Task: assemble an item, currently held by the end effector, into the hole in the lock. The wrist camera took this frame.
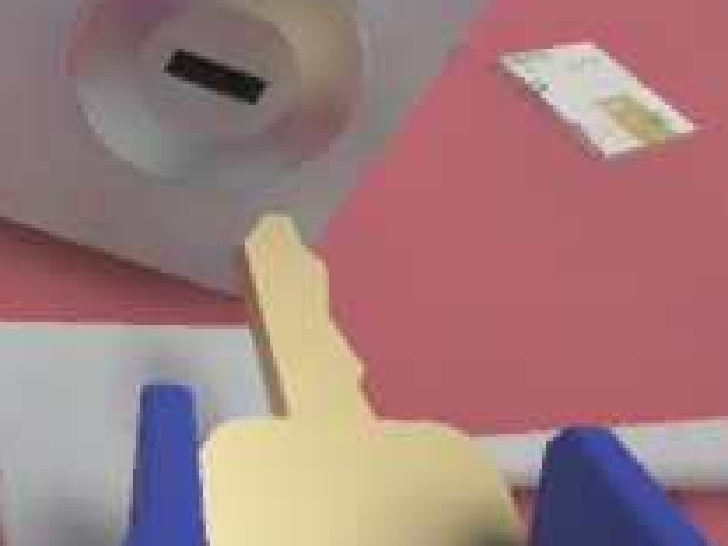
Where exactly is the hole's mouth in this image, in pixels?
[216, 76]

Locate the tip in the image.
[271, 222]

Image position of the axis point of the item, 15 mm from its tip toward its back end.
[318, 387]

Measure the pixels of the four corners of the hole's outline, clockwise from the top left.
[177, 47], [269, 81], [254, 105], [163, 72]

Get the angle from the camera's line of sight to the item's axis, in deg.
60.3

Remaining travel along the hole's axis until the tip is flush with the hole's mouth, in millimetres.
8.8 mm

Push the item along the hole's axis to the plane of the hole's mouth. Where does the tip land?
[266, 157]

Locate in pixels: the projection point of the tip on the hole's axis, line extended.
[217, 138]

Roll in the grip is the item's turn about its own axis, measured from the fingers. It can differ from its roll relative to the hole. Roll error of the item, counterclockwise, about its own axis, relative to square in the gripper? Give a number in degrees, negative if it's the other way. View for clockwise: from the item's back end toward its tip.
-19.5

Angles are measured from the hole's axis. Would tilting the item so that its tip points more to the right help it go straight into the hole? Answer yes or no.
yes

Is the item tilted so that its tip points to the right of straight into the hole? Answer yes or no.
no

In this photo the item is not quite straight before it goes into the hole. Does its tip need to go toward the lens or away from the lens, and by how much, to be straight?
Away from the lens, 17.8°

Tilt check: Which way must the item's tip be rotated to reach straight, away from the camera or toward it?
The tip must be rotated 17.8° away from the camera.

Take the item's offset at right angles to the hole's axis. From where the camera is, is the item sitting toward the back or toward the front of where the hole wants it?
back

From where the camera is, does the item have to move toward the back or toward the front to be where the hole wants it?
front
